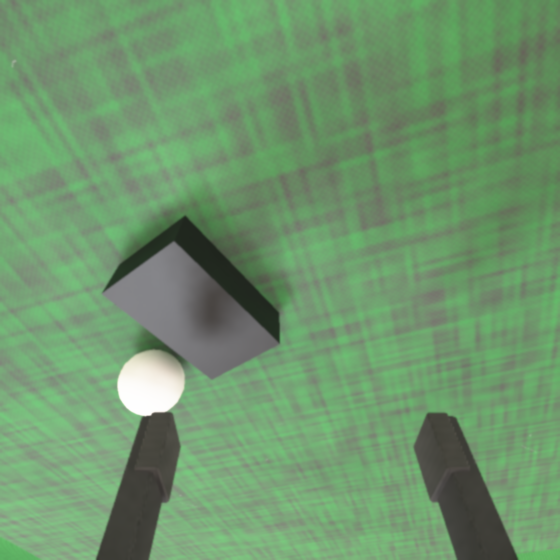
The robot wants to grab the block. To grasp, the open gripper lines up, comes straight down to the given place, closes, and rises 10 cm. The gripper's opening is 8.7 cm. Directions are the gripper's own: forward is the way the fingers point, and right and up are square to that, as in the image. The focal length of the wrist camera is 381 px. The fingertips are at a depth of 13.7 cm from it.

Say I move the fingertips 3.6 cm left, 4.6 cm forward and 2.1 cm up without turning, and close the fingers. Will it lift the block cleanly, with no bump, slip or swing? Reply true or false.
true
